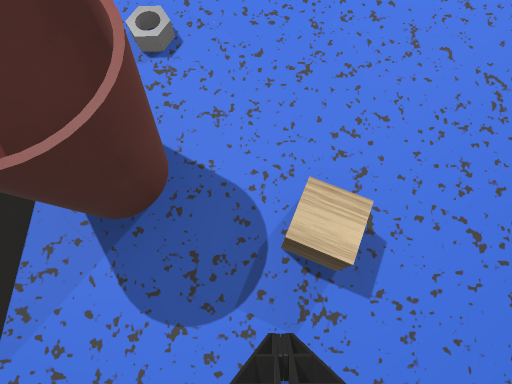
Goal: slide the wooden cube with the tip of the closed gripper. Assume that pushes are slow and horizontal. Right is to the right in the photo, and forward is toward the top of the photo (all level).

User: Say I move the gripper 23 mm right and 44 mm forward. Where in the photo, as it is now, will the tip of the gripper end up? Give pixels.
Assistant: (324, 249)

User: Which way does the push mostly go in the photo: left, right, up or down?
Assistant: up

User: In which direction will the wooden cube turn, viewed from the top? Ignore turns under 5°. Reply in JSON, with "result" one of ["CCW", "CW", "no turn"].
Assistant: {"result": "CCW"}

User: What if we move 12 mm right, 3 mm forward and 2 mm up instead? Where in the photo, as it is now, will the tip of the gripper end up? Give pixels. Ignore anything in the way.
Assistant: (306, 337)

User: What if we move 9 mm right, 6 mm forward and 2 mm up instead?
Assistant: (300, 332)

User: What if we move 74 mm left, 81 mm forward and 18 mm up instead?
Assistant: (126, 167)
